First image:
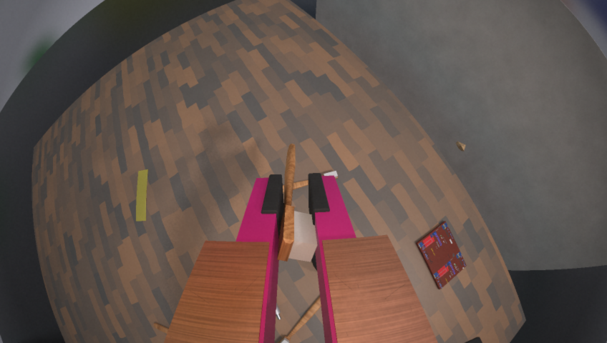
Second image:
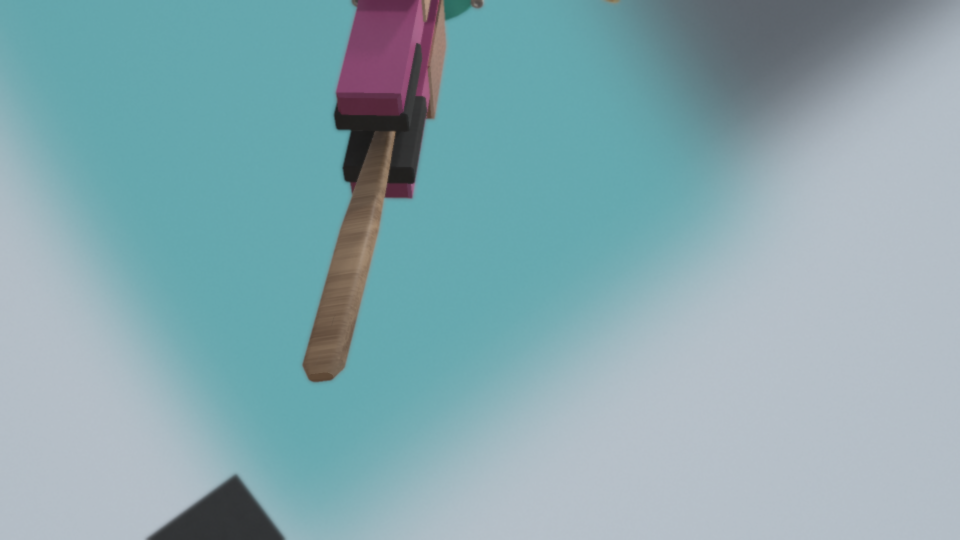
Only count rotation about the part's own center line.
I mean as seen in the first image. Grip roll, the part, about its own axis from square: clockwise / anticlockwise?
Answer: clockwise
